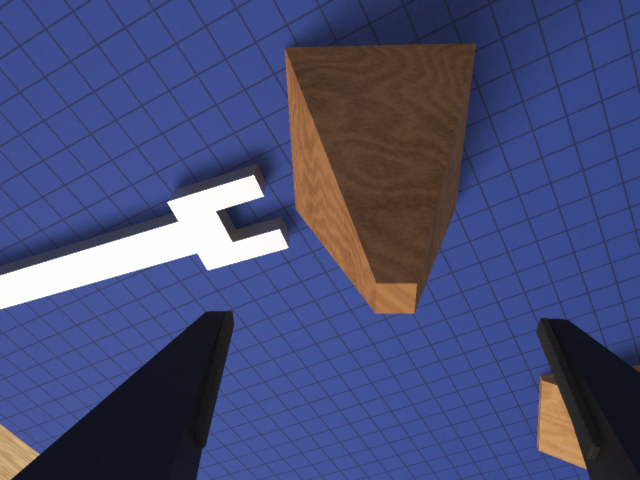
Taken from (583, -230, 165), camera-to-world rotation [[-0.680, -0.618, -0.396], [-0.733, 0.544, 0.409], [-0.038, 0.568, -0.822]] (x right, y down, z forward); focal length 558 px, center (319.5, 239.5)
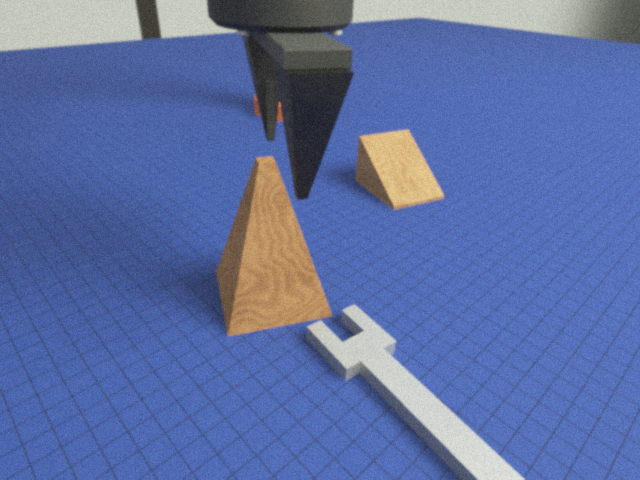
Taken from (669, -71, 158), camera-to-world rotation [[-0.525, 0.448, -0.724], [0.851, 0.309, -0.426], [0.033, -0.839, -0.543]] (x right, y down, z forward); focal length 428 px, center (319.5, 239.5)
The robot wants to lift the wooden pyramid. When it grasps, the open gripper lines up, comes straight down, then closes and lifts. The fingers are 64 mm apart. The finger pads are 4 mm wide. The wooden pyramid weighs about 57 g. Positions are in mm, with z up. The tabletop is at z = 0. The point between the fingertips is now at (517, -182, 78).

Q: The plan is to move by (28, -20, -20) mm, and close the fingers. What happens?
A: The fingers miss it, and close on air.
